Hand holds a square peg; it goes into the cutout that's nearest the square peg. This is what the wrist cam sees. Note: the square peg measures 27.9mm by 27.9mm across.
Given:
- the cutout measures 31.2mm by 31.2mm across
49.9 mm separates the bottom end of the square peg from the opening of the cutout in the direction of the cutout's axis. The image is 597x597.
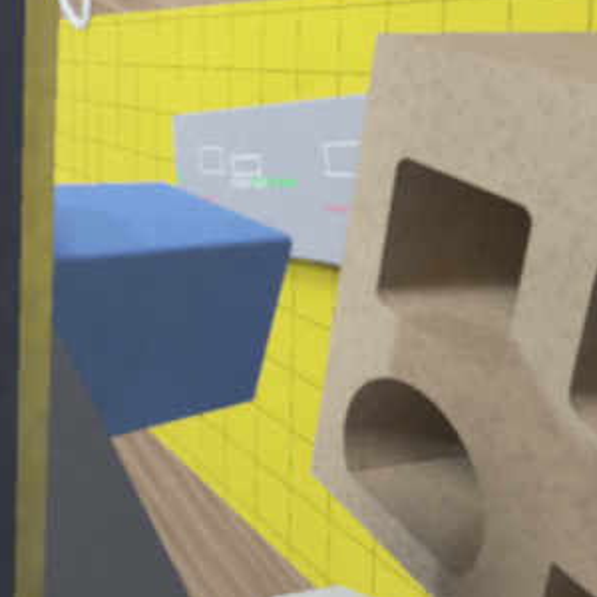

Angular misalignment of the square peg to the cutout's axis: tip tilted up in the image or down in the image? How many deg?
Up, 2 deg

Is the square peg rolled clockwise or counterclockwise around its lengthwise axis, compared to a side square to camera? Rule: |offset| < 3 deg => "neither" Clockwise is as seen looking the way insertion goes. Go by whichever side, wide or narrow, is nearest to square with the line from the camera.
Clockwise

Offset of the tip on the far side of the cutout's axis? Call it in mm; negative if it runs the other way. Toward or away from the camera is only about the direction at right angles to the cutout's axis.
-2

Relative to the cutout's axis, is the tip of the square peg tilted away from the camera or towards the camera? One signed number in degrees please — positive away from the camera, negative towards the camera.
21

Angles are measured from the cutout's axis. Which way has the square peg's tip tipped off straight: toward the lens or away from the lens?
Away from the lens, by 21°.
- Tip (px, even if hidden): (206, 285)
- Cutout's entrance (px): (445, 259)
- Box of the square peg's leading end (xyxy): [134, 185, 292, 398]
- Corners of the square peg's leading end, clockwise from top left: (164, 185), (292, 239), (253, 398), (134, 323)
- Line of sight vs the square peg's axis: 40 deg
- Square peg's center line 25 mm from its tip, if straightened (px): (65, 297)
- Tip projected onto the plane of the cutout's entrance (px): (454, 264)
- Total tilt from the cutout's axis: 21 deg
